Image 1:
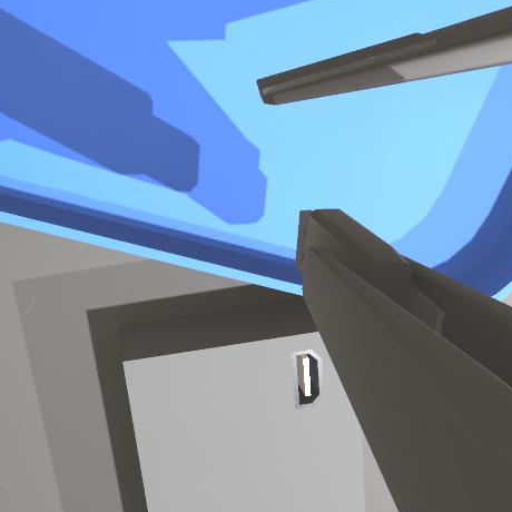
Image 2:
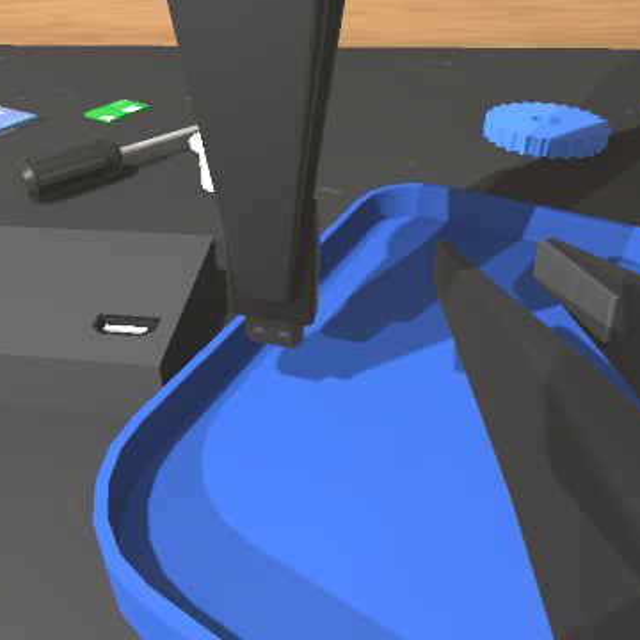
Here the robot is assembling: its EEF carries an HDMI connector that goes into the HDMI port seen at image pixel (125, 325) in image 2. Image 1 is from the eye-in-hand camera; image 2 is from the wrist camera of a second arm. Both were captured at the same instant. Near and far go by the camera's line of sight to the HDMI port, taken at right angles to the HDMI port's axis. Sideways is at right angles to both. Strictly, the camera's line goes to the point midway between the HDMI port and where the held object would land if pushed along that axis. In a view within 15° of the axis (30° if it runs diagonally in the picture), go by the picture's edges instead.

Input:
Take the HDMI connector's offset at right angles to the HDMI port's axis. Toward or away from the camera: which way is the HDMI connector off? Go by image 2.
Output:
Toward the camera
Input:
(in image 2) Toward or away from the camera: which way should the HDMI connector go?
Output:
Away from the camera
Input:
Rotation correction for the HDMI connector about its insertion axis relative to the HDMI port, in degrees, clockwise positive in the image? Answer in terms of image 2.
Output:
-8
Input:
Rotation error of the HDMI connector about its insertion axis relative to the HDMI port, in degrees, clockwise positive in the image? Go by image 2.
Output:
+8
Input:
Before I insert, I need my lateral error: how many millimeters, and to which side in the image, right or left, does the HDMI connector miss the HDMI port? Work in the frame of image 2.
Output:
36 mm, right
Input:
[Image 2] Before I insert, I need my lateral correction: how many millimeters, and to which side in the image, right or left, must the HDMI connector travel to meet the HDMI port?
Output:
36 mm, left
